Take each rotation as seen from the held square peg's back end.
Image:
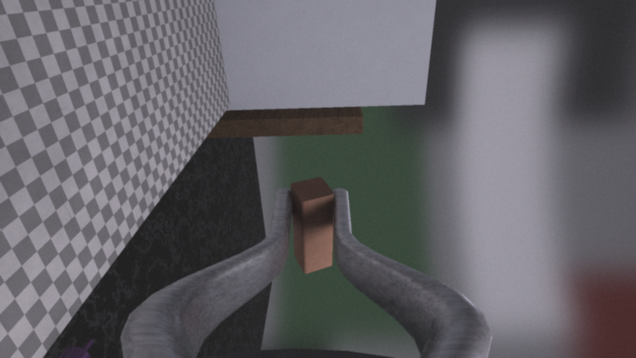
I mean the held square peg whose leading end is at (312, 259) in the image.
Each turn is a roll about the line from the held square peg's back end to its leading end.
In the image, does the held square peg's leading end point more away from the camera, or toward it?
Away

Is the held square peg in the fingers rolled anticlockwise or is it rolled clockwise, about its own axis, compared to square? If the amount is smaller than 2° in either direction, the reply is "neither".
Anticlockwise

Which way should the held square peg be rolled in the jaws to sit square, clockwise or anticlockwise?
Clockwise
